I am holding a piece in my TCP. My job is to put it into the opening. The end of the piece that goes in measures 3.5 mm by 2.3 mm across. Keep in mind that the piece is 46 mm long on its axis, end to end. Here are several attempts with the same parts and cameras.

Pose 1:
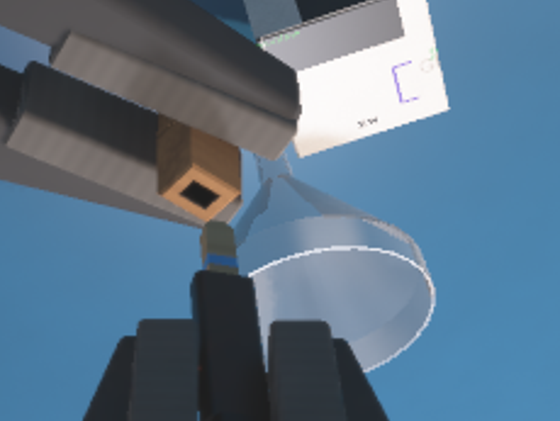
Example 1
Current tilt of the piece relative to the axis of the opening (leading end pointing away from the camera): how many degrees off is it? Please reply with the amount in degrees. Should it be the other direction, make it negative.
2
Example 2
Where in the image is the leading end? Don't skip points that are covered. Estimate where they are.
(215, 224)
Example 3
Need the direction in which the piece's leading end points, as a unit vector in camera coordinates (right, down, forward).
[-0.06, -0.62, 0.78]

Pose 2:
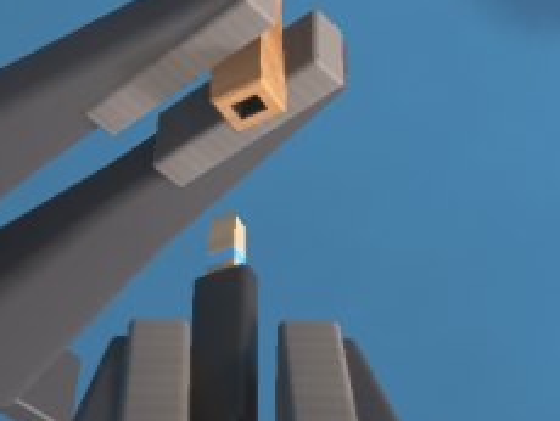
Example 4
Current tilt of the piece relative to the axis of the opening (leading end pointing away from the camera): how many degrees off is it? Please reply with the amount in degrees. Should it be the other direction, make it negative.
1
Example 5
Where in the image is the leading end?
(227, 216)
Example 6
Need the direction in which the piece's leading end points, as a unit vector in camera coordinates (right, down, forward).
[0.04, -0.67, 0.74]

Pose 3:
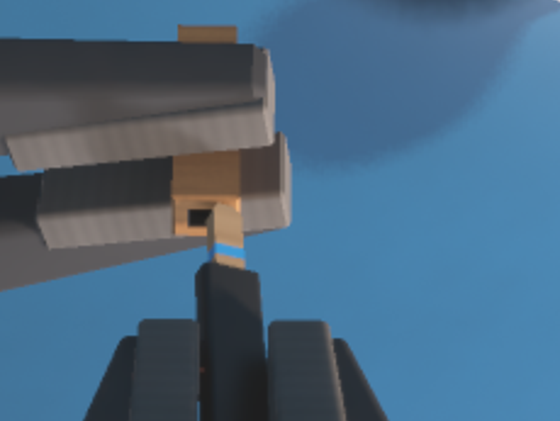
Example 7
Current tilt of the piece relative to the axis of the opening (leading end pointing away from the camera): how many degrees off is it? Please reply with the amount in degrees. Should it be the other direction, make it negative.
-3
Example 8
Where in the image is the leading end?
(223, 207)
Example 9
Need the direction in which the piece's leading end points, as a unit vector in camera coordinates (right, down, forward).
[-0.03, -0.72, 0.69]

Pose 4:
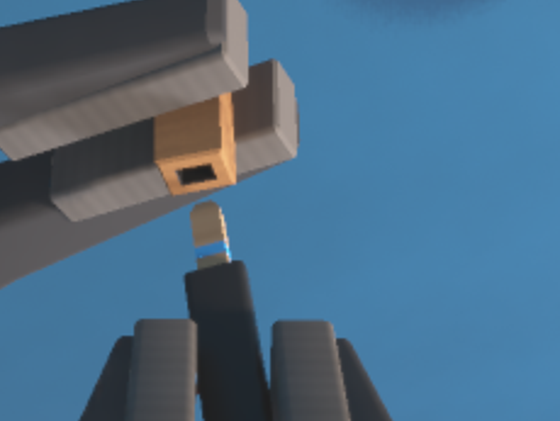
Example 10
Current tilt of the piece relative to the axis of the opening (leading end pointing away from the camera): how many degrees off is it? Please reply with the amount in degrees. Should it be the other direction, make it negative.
2
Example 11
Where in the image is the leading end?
(205, 205)
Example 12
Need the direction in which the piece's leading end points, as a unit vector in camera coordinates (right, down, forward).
[-0.12, -0.74, 0.66]

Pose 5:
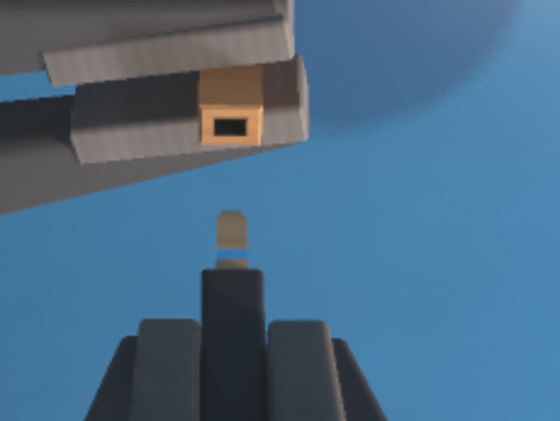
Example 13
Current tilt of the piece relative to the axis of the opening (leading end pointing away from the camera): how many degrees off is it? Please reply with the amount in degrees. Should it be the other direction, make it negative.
0
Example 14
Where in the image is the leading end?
(231, 214)
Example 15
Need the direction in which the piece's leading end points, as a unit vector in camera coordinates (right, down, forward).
[0.01, -0.68, 0.73]

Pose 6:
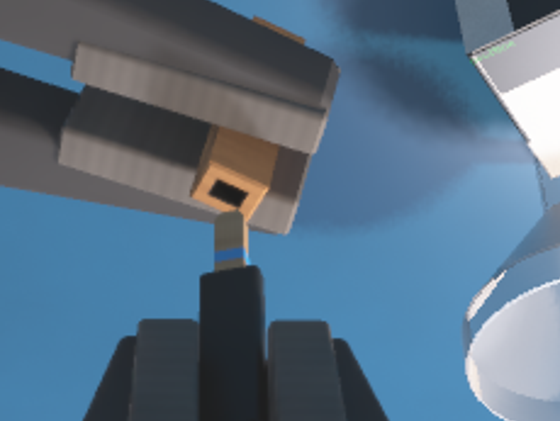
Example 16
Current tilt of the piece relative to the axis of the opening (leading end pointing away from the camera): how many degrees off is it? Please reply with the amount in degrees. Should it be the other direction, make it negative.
-2
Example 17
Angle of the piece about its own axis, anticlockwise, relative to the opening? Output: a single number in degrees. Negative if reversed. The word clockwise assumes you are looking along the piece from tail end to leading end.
38
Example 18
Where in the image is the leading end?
(231, 214)
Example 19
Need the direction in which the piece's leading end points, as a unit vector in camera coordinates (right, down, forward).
[0.01, -0.68, 0.73]
